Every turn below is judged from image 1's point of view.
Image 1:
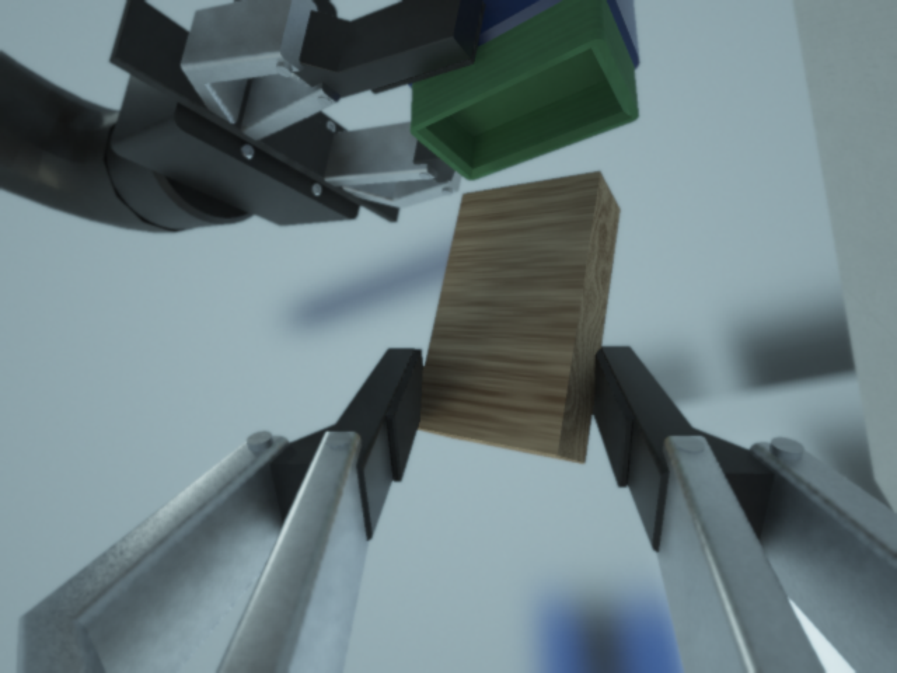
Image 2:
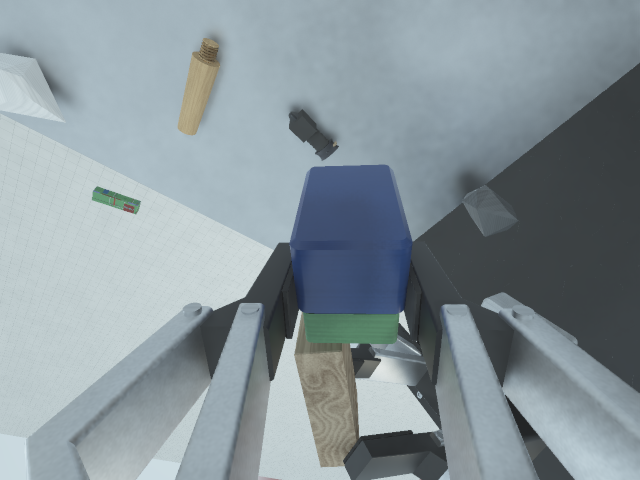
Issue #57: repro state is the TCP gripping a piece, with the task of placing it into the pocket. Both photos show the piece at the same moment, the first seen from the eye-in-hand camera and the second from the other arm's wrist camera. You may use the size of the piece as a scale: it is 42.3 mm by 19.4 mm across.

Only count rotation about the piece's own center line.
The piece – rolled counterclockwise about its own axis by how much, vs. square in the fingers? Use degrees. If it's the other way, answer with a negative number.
27
